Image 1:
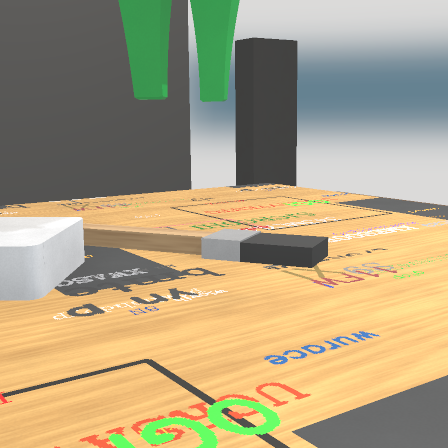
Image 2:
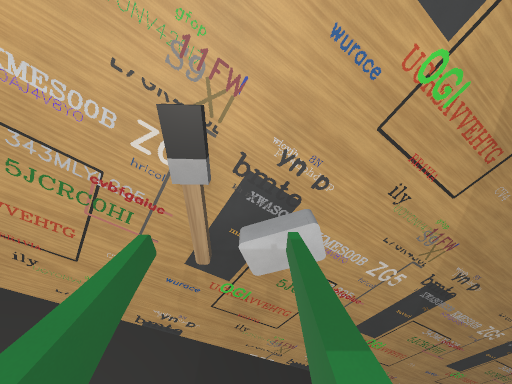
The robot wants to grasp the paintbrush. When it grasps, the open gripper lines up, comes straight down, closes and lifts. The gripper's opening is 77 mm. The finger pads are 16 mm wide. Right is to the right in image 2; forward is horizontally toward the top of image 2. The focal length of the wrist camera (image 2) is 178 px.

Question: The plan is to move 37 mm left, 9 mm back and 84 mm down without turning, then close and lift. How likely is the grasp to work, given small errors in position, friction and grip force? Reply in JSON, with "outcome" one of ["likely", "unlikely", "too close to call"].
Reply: {"outcome": "too close to call"}
